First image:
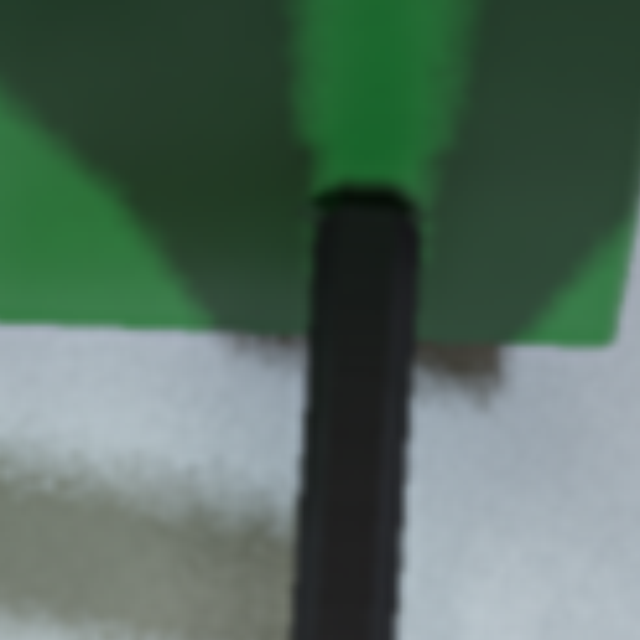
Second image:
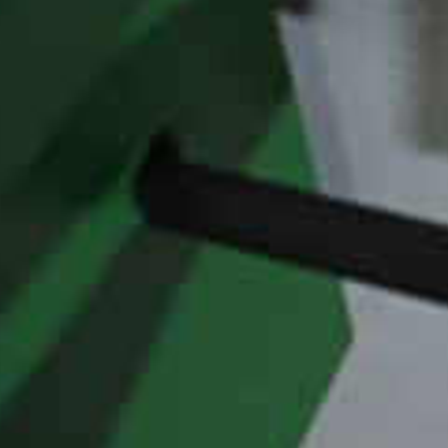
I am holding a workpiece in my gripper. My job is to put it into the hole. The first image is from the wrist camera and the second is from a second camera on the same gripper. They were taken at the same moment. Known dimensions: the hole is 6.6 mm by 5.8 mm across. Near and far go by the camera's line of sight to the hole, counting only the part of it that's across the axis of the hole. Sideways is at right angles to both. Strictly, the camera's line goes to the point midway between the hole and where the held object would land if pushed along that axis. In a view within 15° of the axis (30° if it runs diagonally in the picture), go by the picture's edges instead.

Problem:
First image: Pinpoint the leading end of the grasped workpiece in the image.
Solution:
(368, 221)

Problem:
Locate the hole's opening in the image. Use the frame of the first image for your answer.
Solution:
(362, 215)

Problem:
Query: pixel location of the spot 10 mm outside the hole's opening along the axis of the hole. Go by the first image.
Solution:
(351, 381)

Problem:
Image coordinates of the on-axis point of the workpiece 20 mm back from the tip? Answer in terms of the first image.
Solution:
(348, 562)

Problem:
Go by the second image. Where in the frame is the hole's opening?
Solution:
(161, 164)

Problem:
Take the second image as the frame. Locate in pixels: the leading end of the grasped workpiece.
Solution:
(155, 189)

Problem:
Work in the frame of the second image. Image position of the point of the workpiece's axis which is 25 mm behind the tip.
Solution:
(385, 249)

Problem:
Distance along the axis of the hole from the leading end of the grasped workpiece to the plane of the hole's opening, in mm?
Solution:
2 mm

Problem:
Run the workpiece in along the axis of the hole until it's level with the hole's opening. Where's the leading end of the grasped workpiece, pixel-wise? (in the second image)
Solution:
(140, 186)

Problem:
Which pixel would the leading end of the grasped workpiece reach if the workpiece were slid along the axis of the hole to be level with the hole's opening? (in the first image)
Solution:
(370, 192)

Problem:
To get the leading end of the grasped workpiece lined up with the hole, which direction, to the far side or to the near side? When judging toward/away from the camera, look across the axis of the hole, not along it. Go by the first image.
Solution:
Far side

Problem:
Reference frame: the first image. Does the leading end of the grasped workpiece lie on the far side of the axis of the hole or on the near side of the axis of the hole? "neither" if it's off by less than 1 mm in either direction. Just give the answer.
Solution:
Near side

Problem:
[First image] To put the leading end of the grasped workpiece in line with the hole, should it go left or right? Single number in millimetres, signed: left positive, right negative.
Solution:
0

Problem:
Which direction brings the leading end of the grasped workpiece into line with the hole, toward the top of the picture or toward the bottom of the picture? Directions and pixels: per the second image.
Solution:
Up

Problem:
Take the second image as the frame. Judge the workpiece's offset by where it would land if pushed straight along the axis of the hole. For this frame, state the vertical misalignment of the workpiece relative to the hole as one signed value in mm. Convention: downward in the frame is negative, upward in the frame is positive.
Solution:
-2 mm

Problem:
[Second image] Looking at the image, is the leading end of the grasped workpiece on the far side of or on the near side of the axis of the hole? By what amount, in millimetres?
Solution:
Near side, 2 mm

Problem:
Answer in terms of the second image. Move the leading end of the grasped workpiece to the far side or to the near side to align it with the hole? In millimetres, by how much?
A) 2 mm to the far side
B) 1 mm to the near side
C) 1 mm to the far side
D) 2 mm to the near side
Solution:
A
